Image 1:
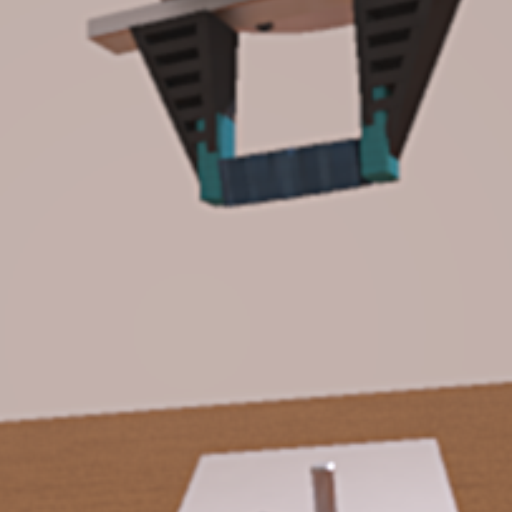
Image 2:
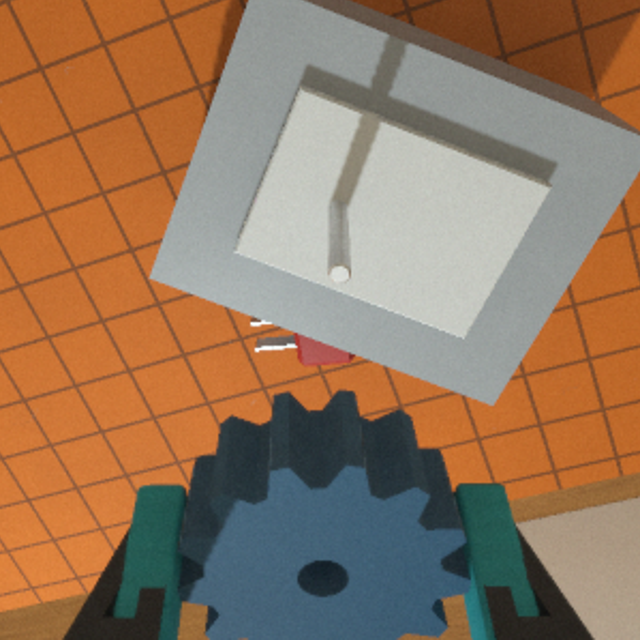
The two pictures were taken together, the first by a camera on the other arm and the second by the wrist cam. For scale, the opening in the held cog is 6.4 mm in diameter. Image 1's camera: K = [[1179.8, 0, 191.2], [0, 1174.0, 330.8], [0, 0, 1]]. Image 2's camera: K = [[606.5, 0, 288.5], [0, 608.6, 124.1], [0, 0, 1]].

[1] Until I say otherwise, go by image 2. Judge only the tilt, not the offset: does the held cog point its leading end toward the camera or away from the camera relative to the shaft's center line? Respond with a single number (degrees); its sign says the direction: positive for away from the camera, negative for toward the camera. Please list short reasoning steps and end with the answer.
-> If it were straight, the held cog would be seen about 49° from end-on
It's seen about 50° from end-on
Its rear end leans 50 - 49 = 1° away from the camera, so its leading end points toward the camera
Answer: -1

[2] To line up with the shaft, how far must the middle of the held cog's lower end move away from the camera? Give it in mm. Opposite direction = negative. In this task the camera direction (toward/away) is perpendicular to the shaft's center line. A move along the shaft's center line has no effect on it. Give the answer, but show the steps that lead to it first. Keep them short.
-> Image 2: leading end at [319, 492], shaft at [339, 274]
Image 1: leading end at [298, 196], shaft at [321, 464]
Let g be the gap along the axis, d the offset away from image 2's camera, and s the offset to the right in image 2
s ≈ -3.9 mm
In image 2 it looks 30.1 mm out along the axis: 0.52 g + 0.85 d + 0.02 s = 30.1
In image 1 it looks 65.6 mm out along the axis: 0.96 g + 0.26 d + 0.11 s = 65.6
Solving: g = 70.9 mm, d = -7.9 mm
Answer: 7.9

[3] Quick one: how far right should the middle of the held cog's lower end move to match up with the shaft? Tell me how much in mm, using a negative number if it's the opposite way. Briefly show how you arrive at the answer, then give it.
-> Leading end at [319, 492], shaft at [339, 274]
Gap along the axis ≈ 71.1 mm
Pushed straight on, it lands at [324, 245]
Its miss has a component of 15.2 px left
Scale that way ≈ 3.92 px/mm
Offset = 15.2 / 3.92 = 3.9 mm
Answer: 3.9

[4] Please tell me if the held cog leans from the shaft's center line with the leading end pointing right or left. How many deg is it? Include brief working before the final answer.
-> Leading end at [319, 492]
10 mm back along its center line: [322, 563]
If it were straight, that would be at [317, 562]
The difference has a component of 4.6 px right
At about 7.9 px/mm, that's 4.6 / 7.9 = 0.6 mm
Its rear end leans asin(0.6 / 10) = 3° that way, so its leading end points left
Answer: Left, 3°

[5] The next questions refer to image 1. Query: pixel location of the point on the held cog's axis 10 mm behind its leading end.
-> [292, 156]

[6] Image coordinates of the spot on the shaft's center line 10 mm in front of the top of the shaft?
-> [318, 427]

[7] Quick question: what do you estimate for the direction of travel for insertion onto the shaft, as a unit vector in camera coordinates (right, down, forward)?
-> [0.11, 0.98, 0.16]

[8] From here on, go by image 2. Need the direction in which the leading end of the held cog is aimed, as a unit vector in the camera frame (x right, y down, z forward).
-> [0.01, -0.32, 0.95]

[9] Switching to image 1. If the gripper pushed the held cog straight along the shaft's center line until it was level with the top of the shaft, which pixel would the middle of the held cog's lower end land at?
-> [324, 474]
